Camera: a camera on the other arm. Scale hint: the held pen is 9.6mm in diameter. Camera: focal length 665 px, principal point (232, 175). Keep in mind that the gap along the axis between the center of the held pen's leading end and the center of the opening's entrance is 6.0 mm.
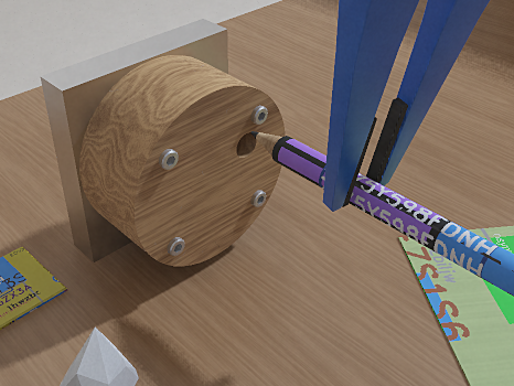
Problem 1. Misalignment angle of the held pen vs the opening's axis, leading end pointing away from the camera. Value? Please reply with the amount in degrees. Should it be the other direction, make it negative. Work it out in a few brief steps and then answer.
If it were straight, the held pen would be seen about 52° from end-on
It's seen about 51° from end-on
Its tail end leans 52 - 51 = 1° toward the camera, so its leading end points away from the camera
Final answer: 1
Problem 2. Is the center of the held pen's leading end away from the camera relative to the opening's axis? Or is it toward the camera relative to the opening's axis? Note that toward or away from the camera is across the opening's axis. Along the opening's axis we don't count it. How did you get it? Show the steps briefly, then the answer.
Leading end at (251, 132), opening at (246, 145)
Gap along the axis ≈ 6.0 mm
Pushed straight in, it lands at (239, 125)
Its miss has a component of 15.3 px toward the camera
Scale that way ≈ 1.72 px/mm
Offset = 15.3 / 1.72 = 8.9 mm
Final answer: toward
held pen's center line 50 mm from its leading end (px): (364, 193)
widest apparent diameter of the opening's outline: 28 px
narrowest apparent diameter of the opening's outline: 17 px
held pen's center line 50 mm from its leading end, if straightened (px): (364, 195)
